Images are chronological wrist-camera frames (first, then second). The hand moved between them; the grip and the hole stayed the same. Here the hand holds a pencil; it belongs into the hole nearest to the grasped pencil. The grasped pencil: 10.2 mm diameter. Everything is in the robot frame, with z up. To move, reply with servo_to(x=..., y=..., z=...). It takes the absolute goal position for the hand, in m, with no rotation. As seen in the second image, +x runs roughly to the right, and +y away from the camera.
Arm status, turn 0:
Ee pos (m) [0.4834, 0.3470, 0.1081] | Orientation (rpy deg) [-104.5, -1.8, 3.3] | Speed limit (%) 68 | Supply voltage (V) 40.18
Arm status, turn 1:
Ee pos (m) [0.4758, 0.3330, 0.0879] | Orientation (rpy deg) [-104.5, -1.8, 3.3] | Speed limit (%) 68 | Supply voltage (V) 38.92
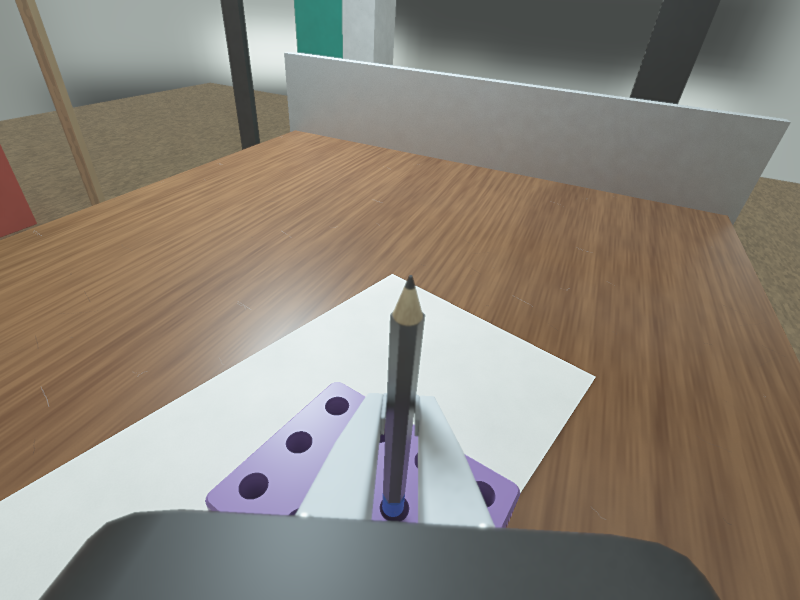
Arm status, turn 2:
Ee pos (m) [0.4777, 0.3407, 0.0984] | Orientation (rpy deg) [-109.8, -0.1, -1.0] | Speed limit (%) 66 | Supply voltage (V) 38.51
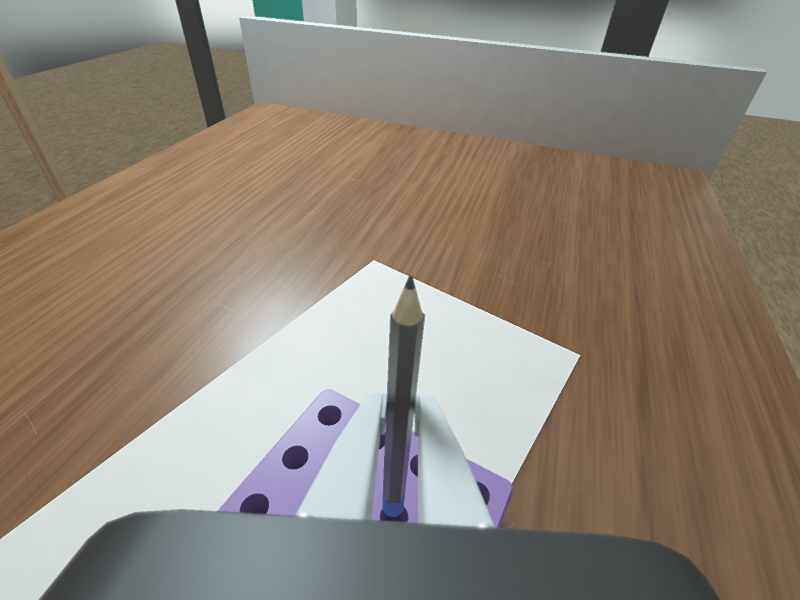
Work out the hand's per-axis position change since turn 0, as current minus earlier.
[-0.0057, -0.0063, -0.0097]

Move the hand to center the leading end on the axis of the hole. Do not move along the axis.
servo_to(x=0.4785, y=0.3406, z=0.0984)

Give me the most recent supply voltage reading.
38.51 V
